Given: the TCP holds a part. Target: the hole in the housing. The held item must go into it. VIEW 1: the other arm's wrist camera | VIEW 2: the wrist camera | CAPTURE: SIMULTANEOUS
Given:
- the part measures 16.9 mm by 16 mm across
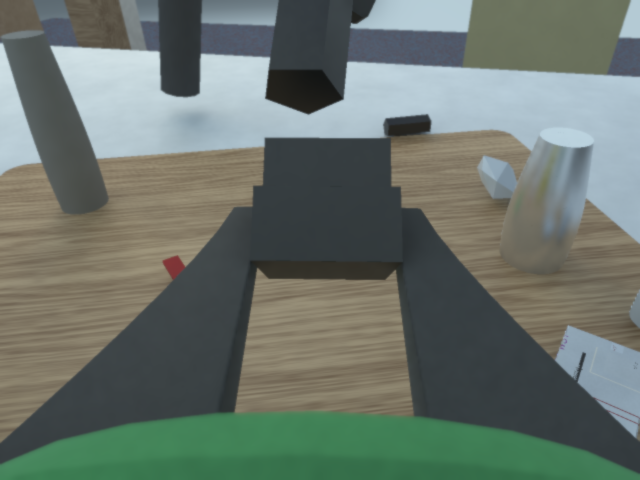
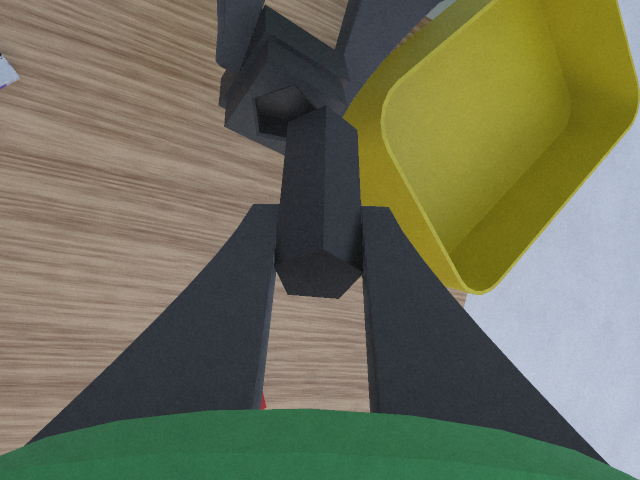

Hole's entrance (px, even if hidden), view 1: (327, 160)
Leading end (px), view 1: (301, 91)
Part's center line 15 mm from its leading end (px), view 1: (309, 30)
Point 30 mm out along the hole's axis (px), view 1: (329, 36)
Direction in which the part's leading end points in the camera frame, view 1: [-0.10, 0.96, -0.27]
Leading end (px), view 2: (321, 135)
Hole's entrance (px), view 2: (285, 116)
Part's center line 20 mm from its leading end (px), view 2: (319, 193)
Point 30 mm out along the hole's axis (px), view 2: (289, 198)
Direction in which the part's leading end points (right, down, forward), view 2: [0.02, -0.78, 0.62]
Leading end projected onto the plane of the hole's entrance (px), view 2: (317, 106)
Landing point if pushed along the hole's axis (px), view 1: (300, 146)
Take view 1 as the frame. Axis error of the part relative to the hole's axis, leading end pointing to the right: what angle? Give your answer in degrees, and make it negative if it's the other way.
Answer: -5
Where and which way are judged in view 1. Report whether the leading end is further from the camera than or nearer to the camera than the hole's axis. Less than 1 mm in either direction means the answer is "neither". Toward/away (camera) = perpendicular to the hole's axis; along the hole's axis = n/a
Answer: Nearer
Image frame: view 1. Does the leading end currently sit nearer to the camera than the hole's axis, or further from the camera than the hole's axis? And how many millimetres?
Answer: 7 mm nearer
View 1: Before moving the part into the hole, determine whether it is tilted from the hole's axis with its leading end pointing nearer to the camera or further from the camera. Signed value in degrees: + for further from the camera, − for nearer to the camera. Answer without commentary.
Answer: -3
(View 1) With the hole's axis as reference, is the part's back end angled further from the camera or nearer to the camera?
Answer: Further
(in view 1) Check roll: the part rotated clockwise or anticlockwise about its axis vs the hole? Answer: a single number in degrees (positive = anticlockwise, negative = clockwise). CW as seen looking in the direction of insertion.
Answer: +11
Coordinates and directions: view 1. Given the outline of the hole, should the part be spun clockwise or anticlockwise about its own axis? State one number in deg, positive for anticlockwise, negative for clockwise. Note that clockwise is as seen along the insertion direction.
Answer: -11
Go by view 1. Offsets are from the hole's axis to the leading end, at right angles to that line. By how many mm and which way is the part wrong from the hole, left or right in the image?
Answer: 6 mm left
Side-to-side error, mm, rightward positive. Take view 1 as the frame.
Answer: -6 mm
